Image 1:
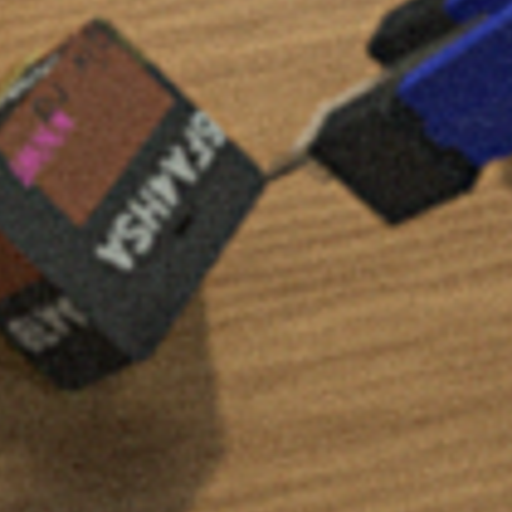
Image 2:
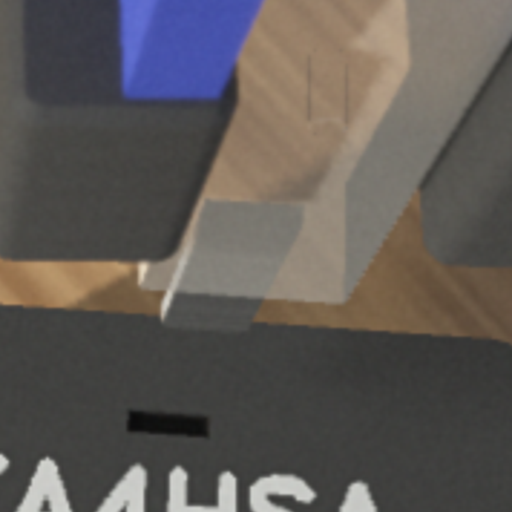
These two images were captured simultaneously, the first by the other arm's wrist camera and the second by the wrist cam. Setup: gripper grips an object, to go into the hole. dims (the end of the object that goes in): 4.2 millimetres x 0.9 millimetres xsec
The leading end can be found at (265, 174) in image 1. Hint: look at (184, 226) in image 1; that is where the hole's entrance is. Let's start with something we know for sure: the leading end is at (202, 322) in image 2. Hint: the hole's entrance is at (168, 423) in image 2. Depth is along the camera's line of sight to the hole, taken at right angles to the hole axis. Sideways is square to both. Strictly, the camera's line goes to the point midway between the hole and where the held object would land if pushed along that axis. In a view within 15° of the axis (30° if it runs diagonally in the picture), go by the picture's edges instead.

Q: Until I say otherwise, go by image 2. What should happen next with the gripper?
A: Shift the object 0.5 mm right and 0.8 mm away from the camera. Then push it straight in.
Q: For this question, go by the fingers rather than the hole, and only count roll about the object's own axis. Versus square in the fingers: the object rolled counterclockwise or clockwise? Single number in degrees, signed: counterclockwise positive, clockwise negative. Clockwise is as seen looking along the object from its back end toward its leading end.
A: -4
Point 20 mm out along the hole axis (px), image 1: (268, 181)
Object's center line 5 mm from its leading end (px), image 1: (288, 162)
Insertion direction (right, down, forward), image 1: [-0.42, 0.40, 0.82]
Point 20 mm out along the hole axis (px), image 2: (219, 309)
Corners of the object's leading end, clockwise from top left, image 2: (166, 312), (237, 317), (237, 332), (166, 327)
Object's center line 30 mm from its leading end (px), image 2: (320, 69)
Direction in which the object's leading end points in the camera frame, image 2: [0.03, 0.34, 0.94]
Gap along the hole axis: 19.6 mm
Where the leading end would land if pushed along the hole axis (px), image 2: (154, 432)
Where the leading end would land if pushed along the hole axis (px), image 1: (184, 219)
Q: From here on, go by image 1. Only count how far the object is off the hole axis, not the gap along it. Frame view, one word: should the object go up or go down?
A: down
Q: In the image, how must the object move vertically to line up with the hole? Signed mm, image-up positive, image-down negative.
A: -0.8 mm
